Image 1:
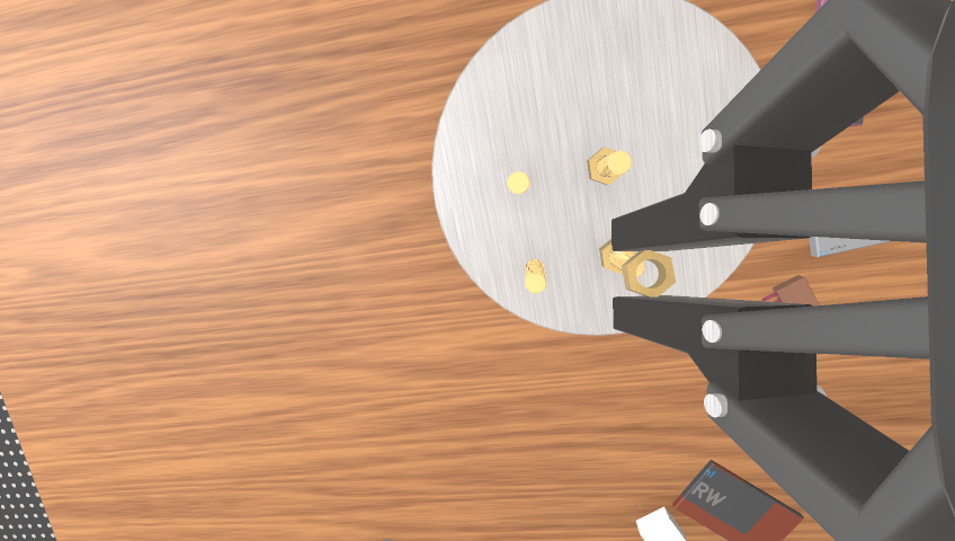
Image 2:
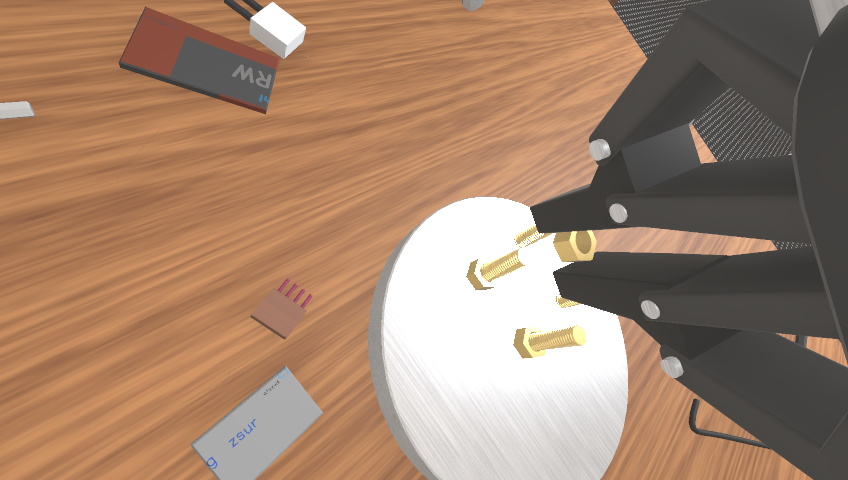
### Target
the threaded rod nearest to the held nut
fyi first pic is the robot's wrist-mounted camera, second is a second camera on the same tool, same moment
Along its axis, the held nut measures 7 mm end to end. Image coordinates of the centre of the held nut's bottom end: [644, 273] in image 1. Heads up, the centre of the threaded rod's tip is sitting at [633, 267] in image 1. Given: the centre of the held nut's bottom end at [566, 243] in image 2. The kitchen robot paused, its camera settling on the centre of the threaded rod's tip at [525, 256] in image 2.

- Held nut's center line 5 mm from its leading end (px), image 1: [649, 273]
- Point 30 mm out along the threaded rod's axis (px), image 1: [660, 288]
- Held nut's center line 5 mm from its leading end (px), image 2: [578, 241]
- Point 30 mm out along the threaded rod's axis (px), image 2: [589, 228]
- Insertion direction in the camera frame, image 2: [-0.46, 0.33, 0.82]
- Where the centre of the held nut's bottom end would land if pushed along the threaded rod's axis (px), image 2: [529, 259]
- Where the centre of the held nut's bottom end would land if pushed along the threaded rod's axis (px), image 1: [629, 263]
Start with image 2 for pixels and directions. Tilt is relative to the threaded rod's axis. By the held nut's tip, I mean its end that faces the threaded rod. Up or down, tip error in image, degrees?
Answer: Up 12°
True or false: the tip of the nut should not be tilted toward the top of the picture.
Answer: True
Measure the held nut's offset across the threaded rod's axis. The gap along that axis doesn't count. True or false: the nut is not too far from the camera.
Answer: False
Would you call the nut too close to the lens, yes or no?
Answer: No
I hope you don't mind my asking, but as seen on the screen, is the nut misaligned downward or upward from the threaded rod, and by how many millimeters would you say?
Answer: Downward, 1.5 mm
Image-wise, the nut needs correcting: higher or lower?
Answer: Higher
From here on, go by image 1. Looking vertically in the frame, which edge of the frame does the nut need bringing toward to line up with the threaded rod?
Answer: The bottom edge
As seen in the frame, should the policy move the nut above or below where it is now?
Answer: Below
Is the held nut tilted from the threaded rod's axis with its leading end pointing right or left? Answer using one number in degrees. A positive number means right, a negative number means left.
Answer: 0
